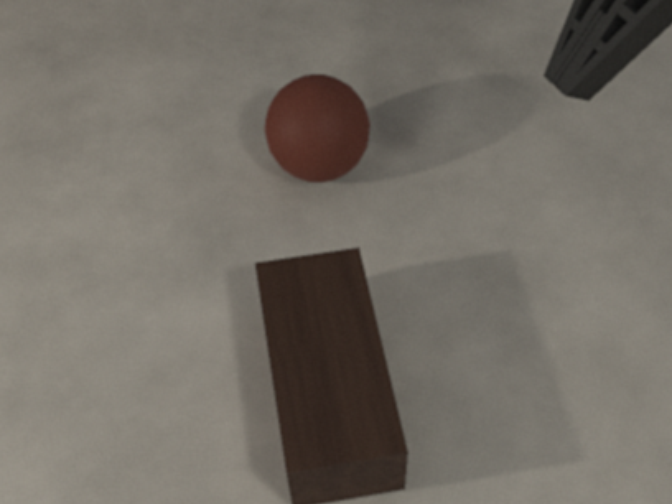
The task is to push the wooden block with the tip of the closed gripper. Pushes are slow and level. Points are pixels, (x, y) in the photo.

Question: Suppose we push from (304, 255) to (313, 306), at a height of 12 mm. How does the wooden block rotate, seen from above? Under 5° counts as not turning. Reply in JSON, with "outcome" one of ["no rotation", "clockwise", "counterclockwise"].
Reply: {"outcome": "no rotation"}
